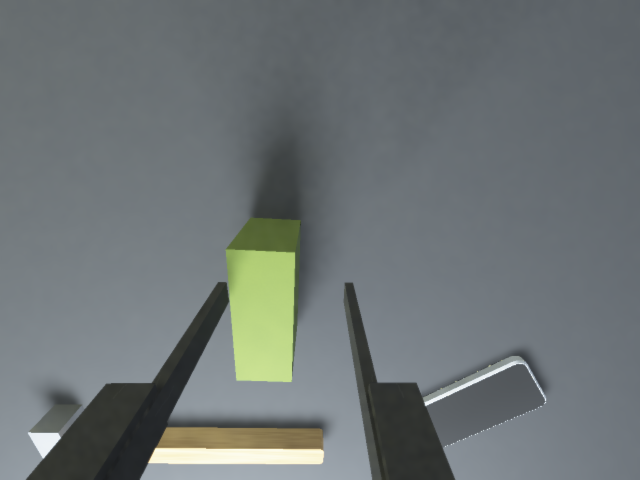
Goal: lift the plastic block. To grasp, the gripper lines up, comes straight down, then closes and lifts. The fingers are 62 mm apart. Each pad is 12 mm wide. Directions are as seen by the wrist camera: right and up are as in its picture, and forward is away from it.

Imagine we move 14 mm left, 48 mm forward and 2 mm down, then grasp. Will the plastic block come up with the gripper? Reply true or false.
true

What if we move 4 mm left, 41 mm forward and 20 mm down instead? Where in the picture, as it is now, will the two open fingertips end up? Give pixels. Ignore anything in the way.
[244, 308] and [333, 308]

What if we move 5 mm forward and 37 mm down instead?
[231, 355] and [343, 355]
